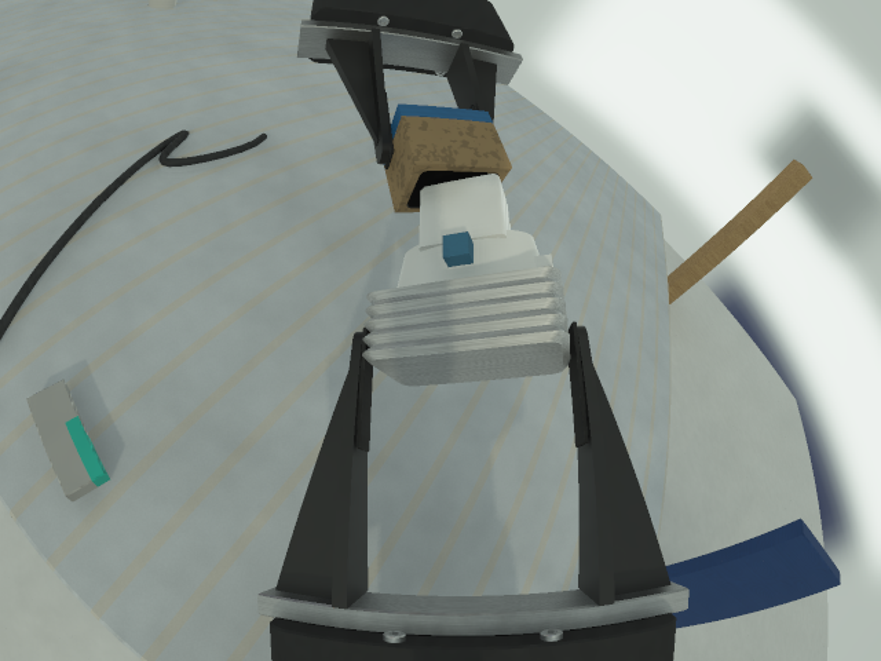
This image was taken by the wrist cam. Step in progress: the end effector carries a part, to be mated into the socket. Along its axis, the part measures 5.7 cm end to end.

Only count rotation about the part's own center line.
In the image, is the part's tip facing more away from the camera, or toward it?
away
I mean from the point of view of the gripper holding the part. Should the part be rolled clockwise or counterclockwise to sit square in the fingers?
clockwise
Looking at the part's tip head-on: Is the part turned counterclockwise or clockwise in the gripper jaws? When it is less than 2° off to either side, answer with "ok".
clockwise
